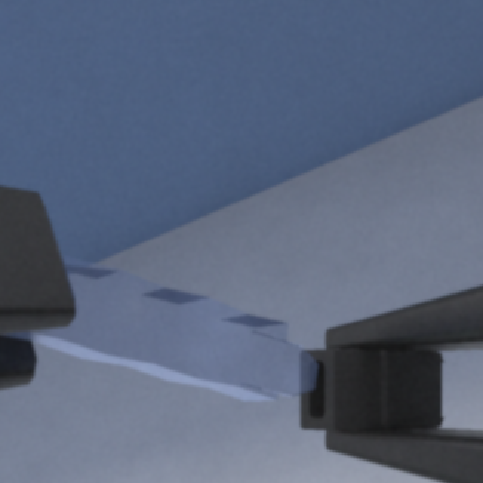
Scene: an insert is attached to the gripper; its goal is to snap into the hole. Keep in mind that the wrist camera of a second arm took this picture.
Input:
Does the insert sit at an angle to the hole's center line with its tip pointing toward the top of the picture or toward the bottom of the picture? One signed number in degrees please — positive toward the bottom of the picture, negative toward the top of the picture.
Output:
12.3
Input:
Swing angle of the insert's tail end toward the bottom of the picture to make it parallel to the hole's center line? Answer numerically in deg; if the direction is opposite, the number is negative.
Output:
12.3
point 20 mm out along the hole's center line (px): (200, 389)
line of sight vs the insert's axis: 47.8°
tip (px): (313, 376)
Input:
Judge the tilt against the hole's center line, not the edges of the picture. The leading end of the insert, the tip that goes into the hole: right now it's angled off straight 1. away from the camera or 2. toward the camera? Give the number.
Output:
2
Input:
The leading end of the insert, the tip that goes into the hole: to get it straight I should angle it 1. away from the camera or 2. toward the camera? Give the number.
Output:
1
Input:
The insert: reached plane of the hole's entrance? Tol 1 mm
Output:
yes
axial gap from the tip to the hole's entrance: 0.5 mm
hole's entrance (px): (316, 389)
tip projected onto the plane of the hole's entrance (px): (316, 376)
